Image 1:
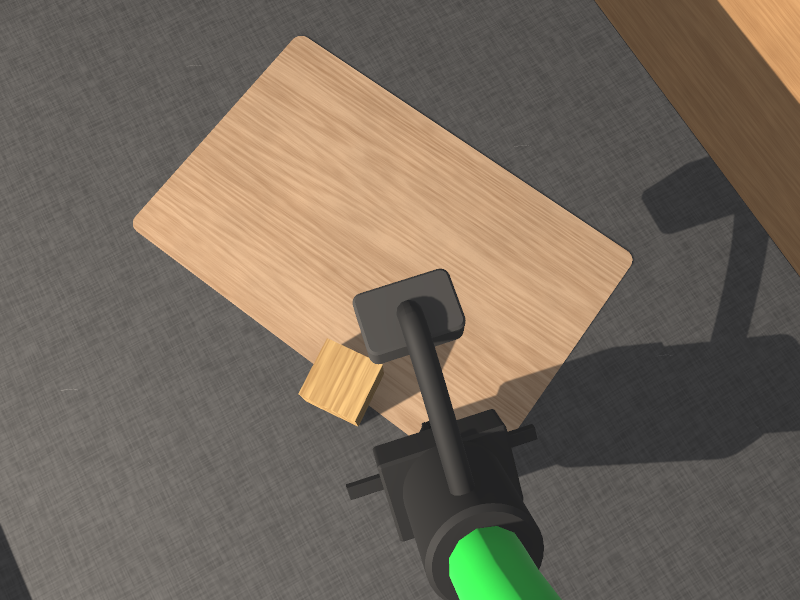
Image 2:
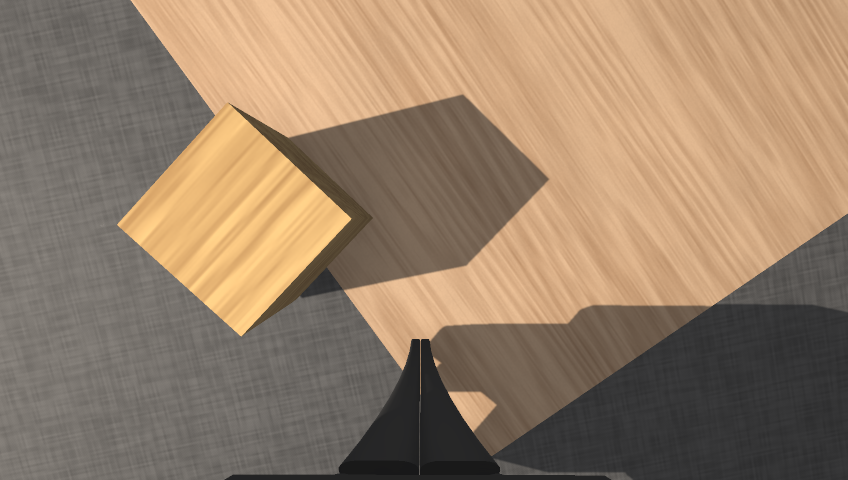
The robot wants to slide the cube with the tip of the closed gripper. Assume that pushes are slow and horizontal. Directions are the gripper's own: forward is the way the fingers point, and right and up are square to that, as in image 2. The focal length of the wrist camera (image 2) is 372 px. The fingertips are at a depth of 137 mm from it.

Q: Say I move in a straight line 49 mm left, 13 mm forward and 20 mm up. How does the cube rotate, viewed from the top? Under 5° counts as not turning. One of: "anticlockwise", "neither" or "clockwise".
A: clockwise

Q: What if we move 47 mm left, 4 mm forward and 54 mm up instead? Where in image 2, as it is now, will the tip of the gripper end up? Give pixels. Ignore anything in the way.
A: [259, 213]
